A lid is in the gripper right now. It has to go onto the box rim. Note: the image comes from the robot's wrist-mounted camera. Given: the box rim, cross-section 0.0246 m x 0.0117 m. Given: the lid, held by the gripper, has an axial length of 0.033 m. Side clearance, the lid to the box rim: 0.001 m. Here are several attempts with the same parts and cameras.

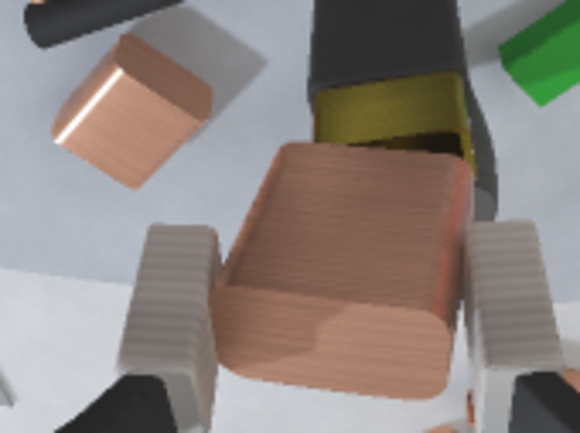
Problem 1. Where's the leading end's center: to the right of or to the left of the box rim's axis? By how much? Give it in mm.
left, 3.3 mm
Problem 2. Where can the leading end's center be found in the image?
[373, 192]
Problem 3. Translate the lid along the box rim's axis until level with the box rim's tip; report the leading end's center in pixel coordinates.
[373, 166]

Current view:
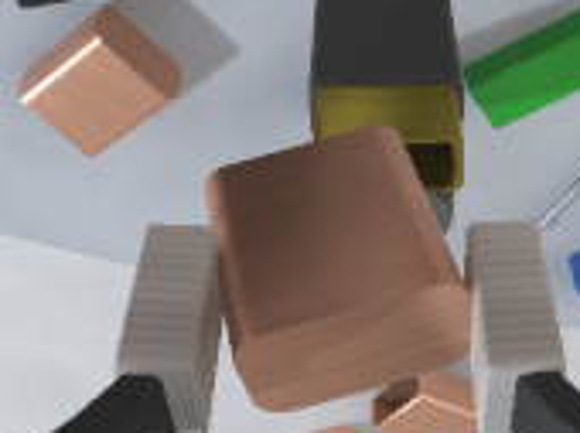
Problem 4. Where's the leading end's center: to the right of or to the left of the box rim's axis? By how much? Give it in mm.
left, 12.3 mm
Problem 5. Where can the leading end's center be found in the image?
[309, 185]
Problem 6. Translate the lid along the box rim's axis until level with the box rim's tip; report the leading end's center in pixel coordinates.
[312, 132]

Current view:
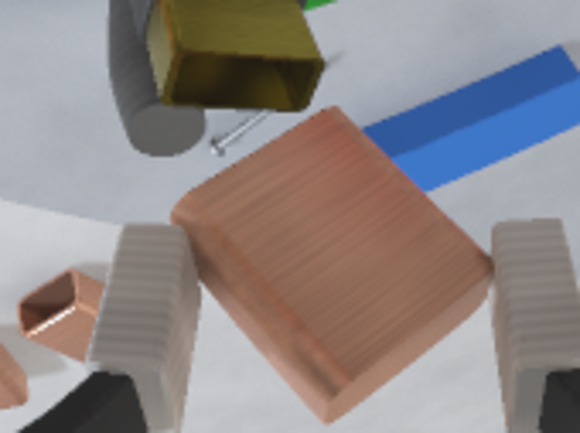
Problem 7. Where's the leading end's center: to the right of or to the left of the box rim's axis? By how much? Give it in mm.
left, 2.6 mm
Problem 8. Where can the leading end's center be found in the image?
[256, 178]
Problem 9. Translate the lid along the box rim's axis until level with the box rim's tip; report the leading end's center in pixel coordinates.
[231, 98]

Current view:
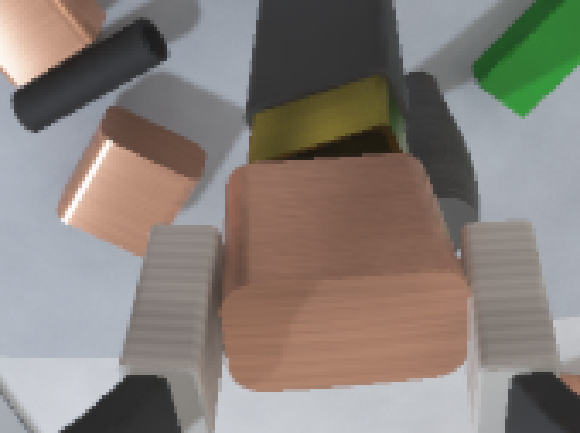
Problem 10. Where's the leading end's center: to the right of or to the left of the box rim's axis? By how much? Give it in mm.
left, 0.2 mm
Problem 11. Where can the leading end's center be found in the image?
[327, 207]
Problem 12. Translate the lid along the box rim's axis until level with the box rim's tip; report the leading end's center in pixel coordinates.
[327, 170]

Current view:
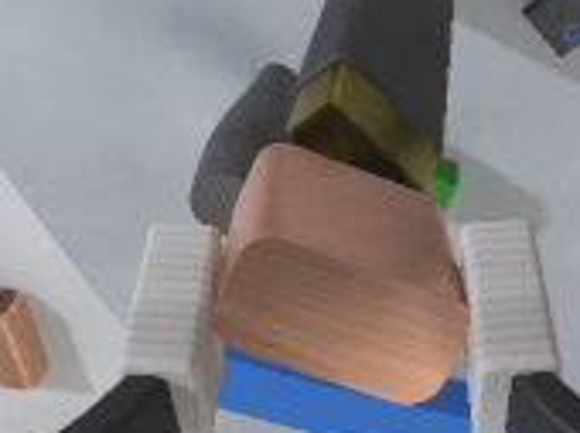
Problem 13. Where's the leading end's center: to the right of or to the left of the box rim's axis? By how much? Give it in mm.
left, 1.3 mm
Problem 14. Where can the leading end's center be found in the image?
[338, 216]
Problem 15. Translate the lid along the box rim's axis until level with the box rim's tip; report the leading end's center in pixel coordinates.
[347, 176]

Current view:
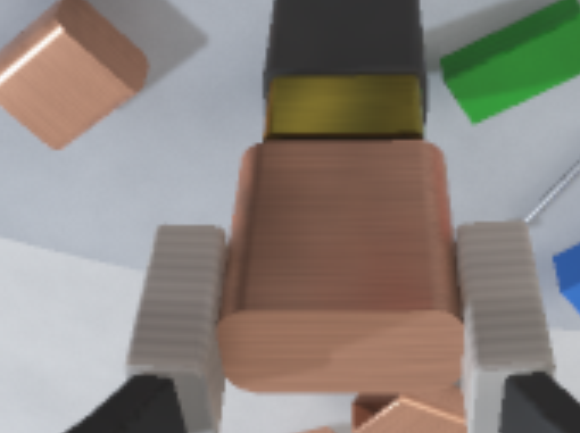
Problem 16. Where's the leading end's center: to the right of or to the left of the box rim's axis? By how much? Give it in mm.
0.0 mm
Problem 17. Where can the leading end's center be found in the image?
[344, 183]
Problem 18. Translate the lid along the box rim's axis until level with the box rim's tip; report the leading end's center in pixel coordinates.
[344, 162]
